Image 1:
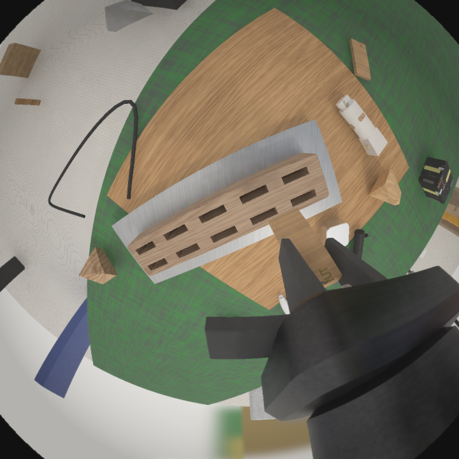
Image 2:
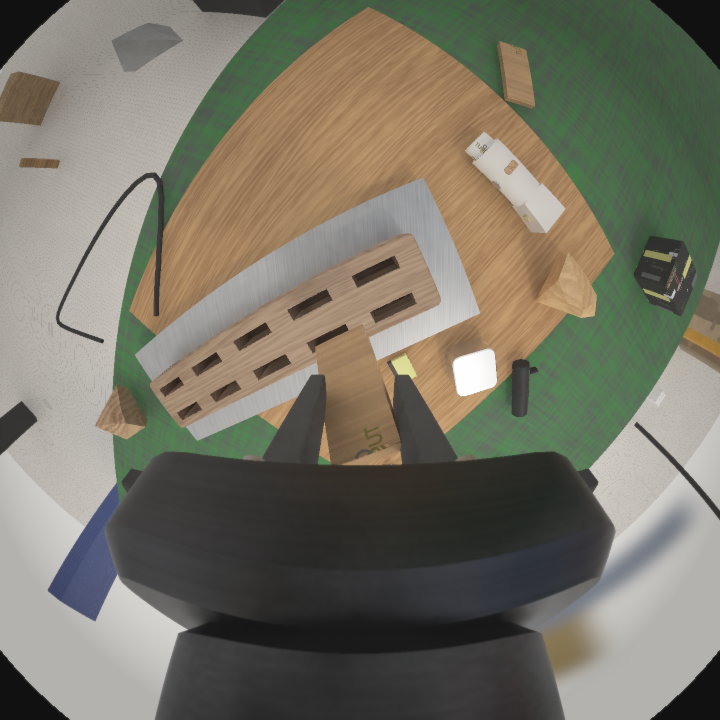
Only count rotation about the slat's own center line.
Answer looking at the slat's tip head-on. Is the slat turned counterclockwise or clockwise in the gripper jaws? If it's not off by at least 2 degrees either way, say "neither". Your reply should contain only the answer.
clockwise

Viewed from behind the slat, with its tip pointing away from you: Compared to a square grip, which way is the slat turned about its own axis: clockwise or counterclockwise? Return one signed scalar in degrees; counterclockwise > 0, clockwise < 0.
25
